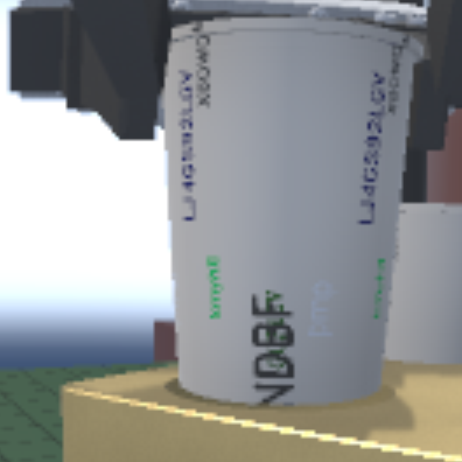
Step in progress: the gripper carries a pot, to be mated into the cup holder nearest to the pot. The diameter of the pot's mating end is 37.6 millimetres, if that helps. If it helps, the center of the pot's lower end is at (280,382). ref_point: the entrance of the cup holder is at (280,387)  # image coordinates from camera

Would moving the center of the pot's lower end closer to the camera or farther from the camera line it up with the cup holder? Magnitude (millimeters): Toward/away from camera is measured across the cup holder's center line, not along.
Hard to tell from this view: somewhere between 1 mm closer and 16 mm farther. I'd look again from closer, or from another side.
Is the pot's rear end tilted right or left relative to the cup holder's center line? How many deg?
1 deg left
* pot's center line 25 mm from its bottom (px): (282,248)
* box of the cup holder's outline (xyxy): [164, 369, 395, 410]
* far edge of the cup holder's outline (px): (280,369)
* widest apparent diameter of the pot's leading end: 200 px
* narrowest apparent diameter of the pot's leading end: 41 px
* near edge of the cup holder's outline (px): (279,410)
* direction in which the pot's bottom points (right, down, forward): [-0.03, 0.99, 0.15]
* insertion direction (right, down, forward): [-0.04, 0.99, 0.12]
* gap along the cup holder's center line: 1 mm
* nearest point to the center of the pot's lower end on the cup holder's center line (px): (280,381)
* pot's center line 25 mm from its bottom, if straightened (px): (284,248)
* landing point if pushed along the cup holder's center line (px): (280,388)
